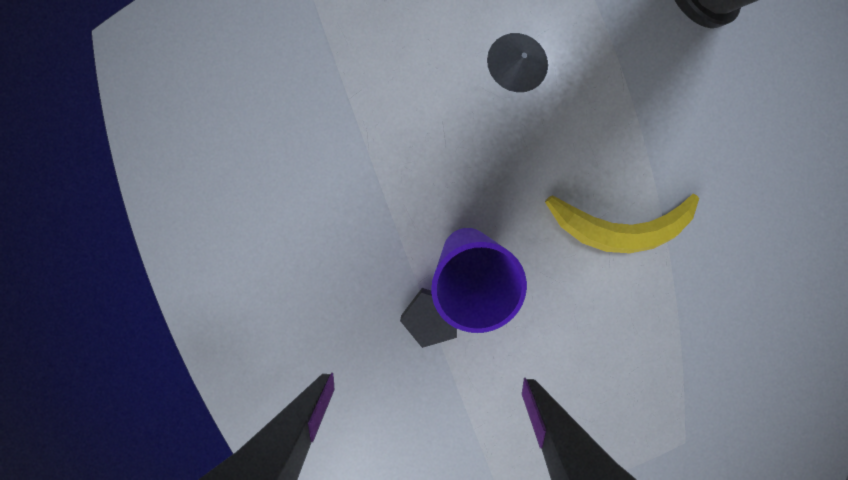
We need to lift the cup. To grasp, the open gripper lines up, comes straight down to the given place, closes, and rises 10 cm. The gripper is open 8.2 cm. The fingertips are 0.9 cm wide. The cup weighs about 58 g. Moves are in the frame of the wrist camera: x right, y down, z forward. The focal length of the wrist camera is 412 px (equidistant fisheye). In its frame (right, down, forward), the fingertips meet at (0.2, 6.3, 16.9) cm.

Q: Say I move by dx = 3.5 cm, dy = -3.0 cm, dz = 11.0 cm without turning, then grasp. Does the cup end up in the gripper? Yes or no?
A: Yes

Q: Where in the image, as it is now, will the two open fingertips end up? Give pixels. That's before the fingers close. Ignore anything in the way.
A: (417, 286) and (535, 288)

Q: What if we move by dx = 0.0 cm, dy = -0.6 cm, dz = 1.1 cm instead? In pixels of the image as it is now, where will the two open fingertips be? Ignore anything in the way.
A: (338, 361) and (517, 366)

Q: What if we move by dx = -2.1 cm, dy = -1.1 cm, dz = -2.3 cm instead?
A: (267, 370) and (482, 382)

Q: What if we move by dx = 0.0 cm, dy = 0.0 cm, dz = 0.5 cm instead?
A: (337, 377) and (520, 382)

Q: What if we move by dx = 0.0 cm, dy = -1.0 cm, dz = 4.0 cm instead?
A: (349, 338) and (506, 342)
